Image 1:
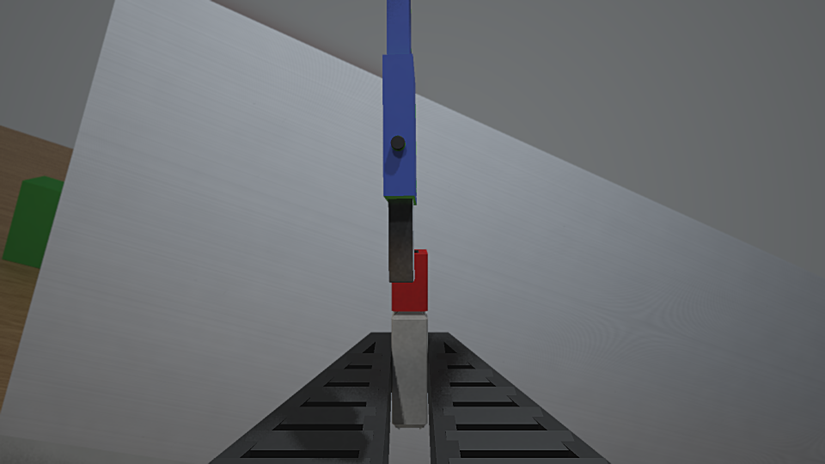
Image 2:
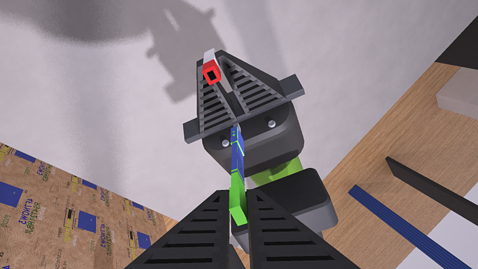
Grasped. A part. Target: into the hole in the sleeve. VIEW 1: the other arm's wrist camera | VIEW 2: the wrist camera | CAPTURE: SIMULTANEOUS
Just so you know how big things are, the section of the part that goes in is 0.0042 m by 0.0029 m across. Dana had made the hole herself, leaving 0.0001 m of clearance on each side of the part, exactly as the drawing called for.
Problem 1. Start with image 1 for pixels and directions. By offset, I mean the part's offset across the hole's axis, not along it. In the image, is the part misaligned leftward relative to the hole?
Yes
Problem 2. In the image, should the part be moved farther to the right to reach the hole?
Yes
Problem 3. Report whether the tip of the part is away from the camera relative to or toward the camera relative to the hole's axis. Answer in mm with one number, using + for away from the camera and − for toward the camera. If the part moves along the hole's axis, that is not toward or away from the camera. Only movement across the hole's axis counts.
-33.0
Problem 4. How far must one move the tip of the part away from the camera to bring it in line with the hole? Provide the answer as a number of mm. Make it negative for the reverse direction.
33.0
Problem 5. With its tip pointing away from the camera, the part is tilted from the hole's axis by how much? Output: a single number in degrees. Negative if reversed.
-8.0
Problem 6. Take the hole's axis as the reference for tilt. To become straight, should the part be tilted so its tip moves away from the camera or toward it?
It should be tilted so its tip moves away from the camera.
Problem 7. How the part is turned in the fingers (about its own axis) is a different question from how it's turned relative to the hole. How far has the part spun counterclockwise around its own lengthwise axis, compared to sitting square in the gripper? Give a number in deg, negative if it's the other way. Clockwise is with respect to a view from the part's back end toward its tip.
21.1
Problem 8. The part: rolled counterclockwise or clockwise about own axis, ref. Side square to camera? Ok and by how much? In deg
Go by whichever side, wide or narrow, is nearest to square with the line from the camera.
clockwise, 3.7 degrees
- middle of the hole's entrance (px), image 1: (409, 251)
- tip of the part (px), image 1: (402, 281)
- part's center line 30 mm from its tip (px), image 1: (399, 42)
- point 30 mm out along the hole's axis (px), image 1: (409, 96)
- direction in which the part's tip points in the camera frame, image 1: [0.01, 1.00, -0.07]
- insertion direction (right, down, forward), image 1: [0.00, 1.00, 0.07]
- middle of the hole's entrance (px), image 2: (211, 75)
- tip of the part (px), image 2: (237, 126)
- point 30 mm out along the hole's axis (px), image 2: (211, 102)
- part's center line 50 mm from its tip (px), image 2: (238, 179)
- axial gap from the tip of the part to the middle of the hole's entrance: 0.5 mm
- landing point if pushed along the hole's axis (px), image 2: (237, 125)
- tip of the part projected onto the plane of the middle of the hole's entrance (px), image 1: (402, 285)
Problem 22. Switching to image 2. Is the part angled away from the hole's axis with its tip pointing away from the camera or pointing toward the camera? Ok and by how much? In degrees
away, 7.3 degrees
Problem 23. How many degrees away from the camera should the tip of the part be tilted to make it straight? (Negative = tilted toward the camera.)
-7.3°
